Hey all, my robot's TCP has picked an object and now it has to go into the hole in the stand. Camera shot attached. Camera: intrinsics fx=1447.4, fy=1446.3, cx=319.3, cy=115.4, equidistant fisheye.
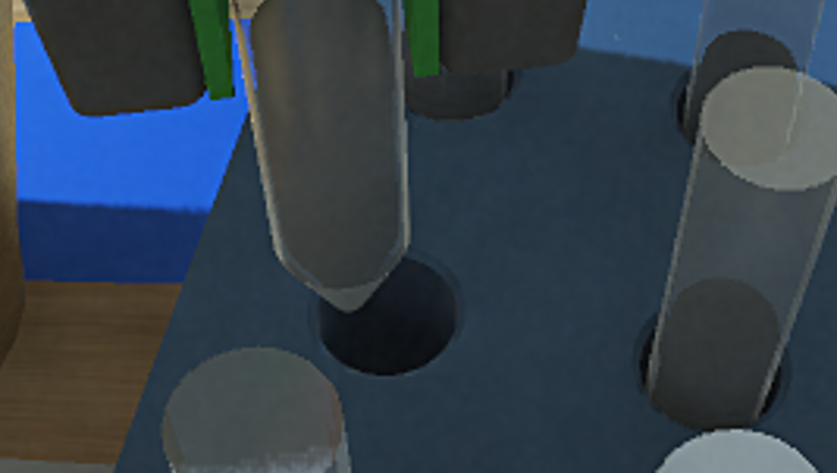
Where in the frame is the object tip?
(348, 297)
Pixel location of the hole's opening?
(386, 309)
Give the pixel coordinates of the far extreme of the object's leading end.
(347, 284)
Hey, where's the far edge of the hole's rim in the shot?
(380, 251)
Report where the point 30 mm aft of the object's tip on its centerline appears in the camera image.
(325, 92)
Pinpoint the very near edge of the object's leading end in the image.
(350, 311)
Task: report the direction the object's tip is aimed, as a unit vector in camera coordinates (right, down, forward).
[0.08, 0.64, 0.77]
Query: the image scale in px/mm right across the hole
10.0
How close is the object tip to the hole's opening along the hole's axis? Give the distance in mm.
6.6 mm
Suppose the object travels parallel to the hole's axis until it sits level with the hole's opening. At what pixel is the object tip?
(352, 333)
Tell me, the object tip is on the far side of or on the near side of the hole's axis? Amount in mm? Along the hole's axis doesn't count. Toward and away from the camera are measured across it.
Near side, 2.5 mm
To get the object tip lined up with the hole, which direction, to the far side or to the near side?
Far side
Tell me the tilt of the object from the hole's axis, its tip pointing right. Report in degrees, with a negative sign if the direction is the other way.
0
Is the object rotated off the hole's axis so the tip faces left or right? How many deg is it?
0°
